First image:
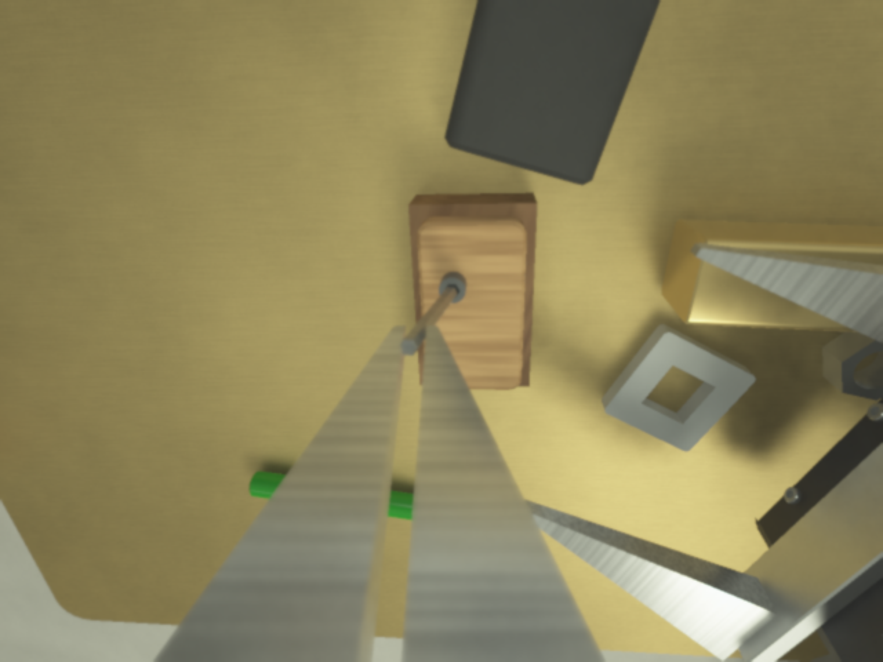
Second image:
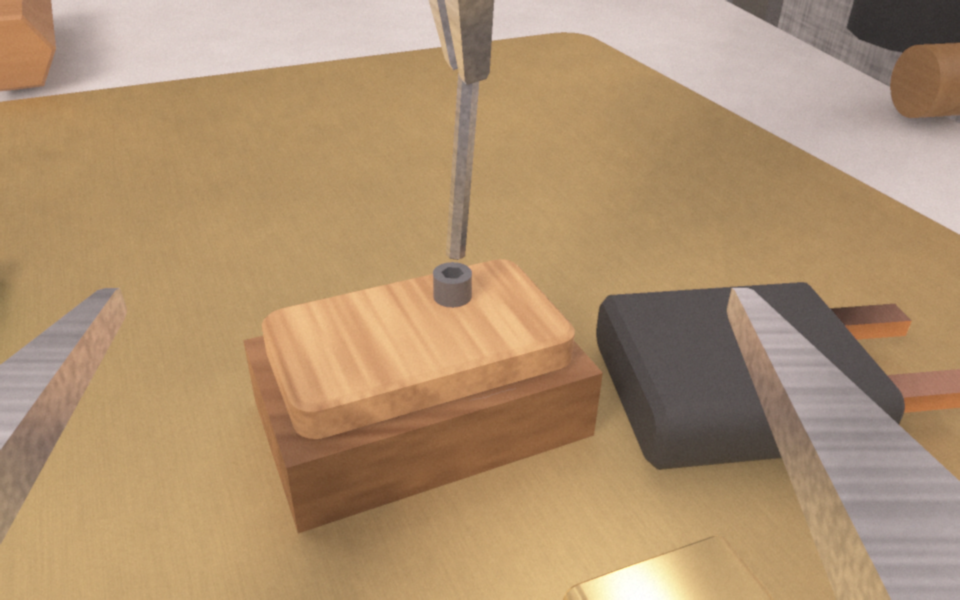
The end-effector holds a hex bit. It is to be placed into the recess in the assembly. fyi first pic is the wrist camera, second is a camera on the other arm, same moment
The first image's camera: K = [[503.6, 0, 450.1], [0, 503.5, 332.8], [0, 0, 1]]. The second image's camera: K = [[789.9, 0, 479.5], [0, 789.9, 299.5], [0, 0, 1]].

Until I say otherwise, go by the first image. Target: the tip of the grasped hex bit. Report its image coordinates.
(450, 292)
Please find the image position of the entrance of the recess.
(452, 290)
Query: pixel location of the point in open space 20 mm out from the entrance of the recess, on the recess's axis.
(445, 322)
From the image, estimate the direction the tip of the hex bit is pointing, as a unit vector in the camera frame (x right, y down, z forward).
[0.19, -0.32, 0.93]
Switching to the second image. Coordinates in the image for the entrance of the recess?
(452, 272)
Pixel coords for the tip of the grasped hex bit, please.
(455, 256)
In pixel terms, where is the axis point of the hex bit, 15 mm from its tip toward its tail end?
(461, 175)
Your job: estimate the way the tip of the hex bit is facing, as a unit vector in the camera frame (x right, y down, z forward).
[-0.08, 0.89, 0.45]
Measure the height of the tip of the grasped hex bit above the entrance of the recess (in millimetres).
3.2
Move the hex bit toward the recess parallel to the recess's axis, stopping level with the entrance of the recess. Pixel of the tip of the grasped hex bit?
(455, 271)
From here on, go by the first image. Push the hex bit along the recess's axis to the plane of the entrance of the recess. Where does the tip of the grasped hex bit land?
(451, 288)
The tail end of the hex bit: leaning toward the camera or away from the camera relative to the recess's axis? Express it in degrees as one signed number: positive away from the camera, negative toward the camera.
-5
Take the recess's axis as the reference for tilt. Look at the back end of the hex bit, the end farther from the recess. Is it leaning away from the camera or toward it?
Toward it
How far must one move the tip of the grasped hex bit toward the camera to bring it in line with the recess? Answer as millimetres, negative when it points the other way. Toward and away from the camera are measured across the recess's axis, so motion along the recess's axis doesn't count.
-0.6
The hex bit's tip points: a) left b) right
b
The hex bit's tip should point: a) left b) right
a
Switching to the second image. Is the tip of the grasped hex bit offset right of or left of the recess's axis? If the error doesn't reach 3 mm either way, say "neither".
neither
